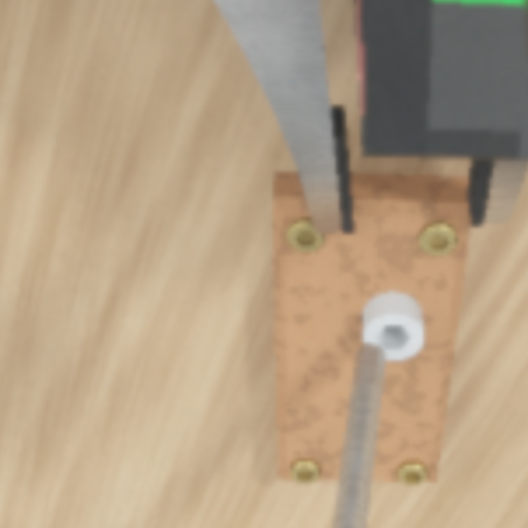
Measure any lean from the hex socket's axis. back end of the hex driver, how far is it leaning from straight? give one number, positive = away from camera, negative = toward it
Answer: +4.8°
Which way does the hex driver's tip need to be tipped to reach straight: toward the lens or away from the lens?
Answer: Away from the lens, by 4.8°.
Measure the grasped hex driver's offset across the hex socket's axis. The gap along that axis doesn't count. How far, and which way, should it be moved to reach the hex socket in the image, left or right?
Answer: 3.8 mm right
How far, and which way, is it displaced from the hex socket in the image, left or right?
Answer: 3.8 mm left
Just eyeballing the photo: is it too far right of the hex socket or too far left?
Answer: It's too far left.
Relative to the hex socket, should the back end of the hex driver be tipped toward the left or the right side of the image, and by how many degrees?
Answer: Toward the right side, 6.6 degrees
